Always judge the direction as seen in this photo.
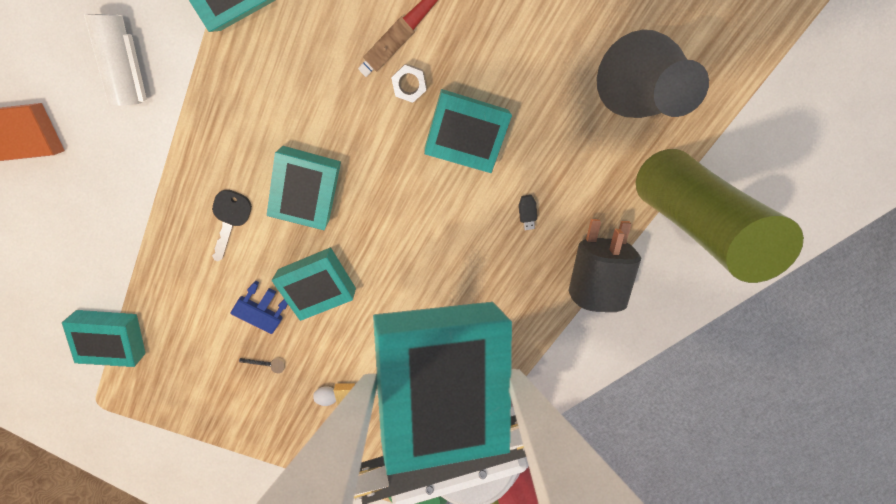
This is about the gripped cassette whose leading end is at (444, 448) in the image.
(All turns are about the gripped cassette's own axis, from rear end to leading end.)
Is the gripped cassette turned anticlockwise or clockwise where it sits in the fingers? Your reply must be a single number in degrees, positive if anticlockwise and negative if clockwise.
12
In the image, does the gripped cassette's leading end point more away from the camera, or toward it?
away
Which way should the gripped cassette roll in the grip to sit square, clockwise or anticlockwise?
clockwise
